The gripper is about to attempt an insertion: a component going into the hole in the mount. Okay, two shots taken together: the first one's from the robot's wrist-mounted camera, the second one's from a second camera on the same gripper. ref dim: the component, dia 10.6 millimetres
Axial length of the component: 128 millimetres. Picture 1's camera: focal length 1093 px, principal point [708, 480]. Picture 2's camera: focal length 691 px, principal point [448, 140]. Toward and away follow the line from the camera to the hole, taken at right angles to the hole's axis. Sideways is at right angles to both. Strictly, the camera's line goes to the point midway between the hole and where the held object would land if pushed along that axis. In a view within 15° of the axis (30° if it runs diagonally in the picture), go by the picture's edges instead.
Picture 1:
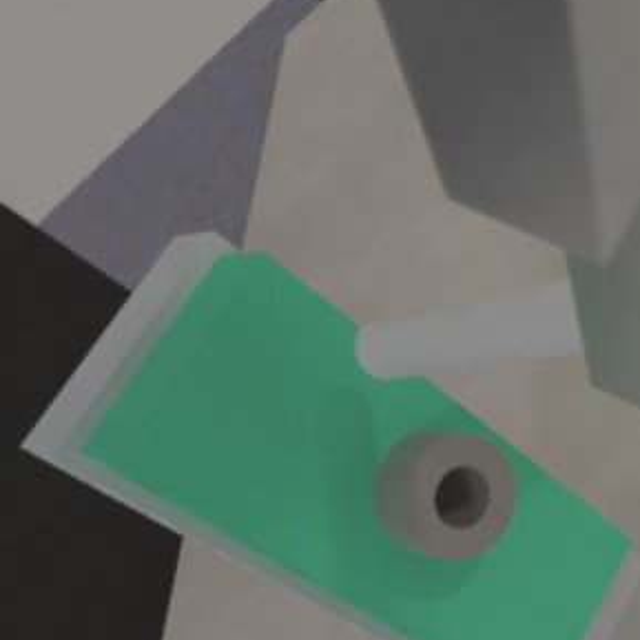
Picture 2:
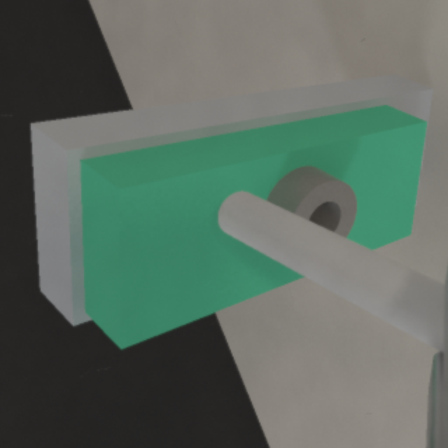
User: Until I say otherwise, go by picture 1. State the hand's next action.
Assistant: Tilt the component's rear end 7° down in the image, pivoting on its leading end. Shift the component 24.5 mm down in the image and 22.1 mm away from the camera. Then guide it straight in.
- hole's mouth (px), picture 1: [462, 497]
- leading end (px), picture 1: [383, 348]
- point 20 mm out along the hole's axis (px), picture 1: [524, 511]
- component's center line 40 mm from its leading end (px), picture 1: [526, 324]
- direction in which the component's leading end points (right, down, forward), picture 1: [-0.73, 0.01, 0.69]
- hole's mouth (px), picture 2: [324, 221]
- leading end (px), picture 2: [238, 213]
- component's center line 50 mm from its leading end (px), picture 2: [384, 287]
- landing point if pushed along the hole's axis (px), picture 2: [229, 207]
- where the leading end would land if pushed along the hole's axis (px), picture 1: [373, 348]
